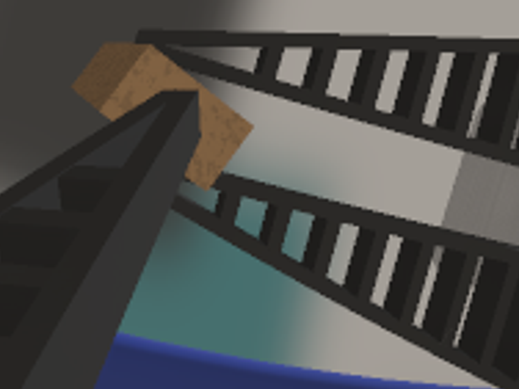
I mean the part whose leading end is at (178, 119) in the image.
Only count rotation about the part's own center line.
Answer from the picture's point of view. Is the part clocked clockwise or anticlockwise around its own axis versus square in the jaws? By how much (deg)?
Clockwise, 21°
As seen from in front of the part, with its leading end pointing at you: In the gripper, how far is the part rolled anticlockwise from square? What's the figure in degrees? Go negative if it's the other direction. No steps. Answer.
-21
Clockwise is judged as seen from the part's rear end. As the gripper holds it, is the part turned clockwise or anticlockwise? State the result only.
Anticlockwise
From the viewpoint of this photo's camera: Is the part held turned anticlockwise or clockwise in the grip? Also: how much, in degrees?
Clockwise, 21°
